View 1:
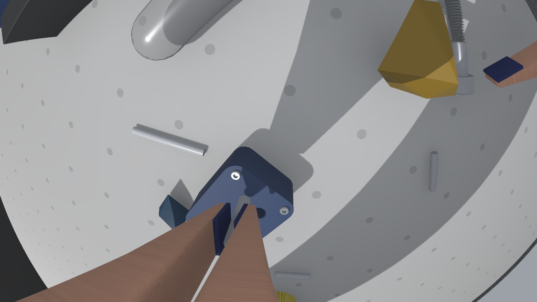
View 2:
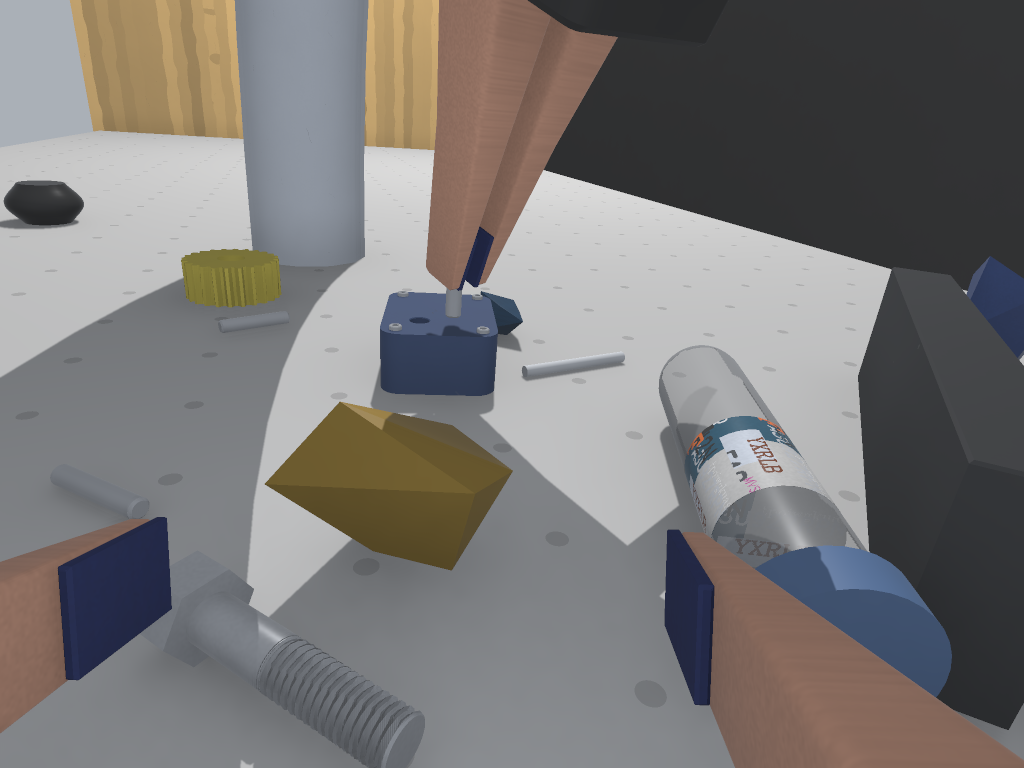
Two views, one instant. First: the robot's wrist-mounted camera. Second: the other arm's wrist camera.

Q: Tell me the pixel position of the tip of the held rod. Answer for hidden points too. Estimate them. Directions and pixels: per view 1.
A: (245, 198)
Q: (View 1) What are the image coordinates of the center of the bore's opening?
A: (258, 213)
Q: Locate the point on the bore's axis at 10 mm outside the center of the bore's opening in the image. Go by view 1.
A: (256, 226)
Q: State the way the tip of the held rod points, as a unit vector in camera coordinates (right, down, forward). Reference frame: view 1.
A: [0.11, -0.46, 0.88]
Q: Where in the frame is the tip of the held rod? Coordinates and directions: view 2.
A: (453, 316)
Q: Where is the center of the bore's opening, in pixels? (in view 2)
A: (419, 320)
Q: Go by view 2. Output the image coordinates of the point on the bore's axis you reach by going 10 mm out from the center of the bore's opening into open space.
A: (420, 293)
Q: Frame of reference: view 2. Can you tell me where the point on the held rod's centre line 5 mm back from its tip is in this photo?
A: (453, 303)
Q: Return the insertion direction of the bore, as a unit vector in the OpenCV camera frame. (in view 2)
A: [-0.07, 0.92, 0.40]
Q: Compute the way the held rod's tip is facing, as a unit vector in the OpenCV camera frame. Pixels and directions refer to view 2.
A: [-0.07, 0.94, 0.33]
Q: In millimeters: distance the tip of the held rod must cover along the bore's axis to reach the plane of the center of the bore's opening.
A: 3.4 mm
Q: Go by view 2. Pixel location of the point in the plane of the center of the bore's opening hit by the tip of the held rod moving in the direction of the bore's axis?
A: (452, 325)
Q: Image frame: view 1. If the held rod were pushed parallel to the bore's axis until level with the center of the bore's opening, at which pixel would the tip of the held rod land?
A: (246, 194)
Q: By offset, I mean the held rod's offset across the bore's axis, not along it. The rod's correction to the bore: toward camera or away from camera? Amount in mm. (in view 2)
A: Away from camera, 4.9 mm.
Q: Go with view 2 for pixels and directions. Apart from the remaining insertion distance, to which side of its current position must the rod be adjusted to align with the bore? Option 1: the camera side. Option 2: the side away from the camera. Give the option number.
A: 2
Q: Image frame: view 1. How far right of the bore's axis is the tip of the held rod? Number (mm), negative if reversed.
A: -8.2
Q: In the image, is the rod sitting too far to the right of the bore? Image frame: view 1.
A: No
